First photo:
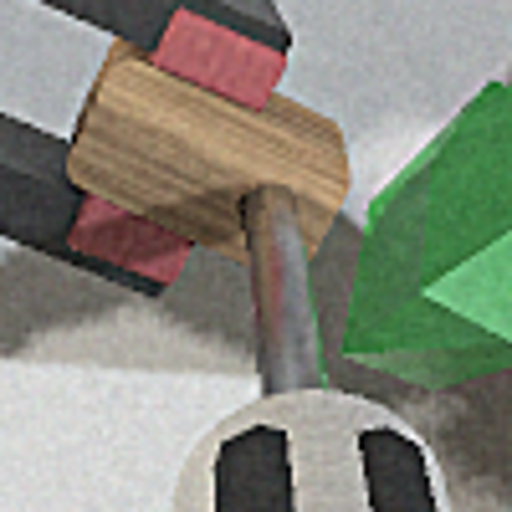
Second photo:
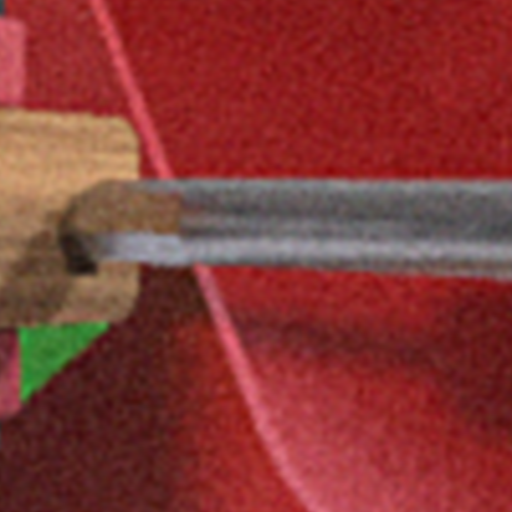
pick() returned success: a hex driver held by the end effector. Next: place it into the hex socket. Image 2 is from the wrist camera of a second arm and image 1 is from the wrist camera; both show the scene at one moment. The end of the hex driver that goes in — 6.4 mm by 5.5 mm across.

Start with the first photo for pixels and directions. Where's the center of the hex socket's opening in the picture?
(265, 212)

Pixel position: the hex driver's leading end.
(271, 204)

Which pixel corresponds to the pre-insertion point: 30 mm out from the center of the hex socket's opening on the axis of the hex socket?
(273, 305)

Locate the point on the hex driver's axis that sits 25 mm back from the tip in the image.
(280, 284)

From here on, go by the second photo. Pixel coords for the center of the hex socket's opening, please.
(83, 237)

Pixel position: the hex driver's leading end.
(92, 219)

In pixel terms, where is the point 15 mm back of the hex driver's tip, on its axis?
(260, 223)

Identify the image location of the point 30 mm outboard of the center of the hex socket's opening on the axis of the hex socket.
(438, 243)

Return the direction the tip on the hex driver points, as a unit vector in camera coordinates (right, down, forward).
[-0.77, -0.03, 0.64]

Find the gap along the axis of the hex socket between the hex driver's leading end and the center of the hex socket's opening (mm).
0.9 mm

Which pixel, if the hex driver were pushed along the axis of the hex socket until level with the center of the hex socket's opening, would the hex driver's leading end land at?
(83, 219)

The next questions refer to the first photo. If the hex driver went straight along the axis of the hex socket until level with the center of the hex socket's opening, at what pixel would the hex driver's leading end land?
(270, 202)

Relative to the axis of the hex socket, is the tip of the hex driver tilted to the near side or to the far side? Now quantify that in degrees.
near side, 1°

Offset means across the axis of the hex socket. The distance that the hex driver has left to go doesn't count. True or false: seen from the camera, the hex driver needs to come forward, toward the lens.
False

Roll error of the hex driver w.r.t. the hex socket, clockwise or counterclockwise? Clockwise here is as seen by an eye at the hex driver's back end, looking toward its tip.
counterclockwise

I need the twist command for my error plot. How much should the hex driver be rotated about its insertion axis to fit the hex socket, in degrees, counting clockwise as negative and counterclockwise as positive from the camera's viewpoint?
-17°

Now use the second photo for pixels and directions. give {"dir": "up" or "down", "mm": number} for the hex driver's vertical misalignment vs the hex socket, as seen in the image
{"dir": "up", "mm": 1.4}
